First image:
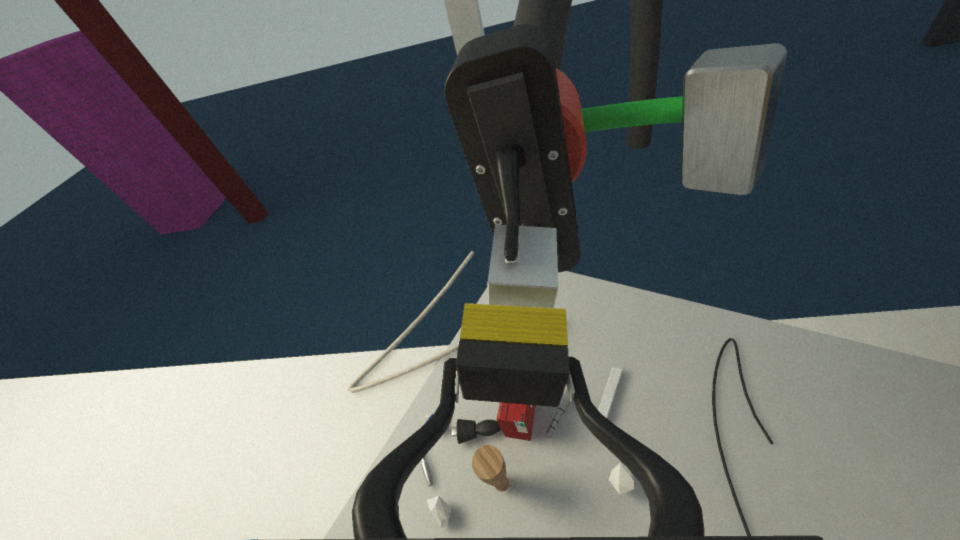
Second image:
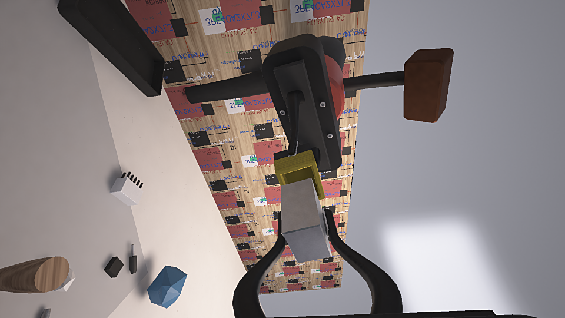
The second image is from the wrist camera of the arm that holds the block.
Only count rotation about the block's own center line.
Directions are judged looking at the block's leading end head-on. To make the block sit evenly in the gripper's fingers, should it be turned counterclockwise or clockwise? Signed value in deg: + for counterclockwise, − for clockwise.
16

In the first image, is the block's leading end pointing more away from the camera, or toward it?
toward
